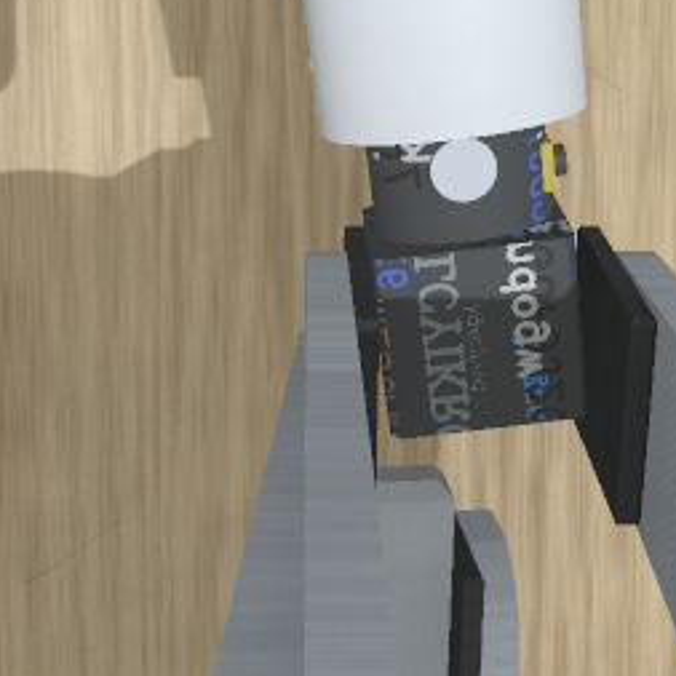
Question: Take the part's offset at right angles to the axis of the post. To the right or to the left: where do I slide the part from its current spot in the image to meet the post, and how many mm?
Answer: To the left, 8 mm
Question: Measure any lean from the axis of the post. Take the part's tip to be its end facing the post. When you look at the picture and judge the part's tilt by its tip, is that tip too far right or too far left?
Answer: The tip is too far right.
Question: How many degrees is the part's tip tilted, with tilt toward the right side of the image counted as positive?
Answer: 8°
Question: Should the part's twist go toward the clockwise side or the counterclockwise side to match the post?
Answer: counterclockwise
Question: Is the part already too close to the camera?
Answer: No
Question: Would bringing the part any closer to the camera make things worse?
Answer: No
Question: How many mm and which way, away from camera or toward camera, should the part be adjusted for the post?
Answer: 6 mm toward the camera.
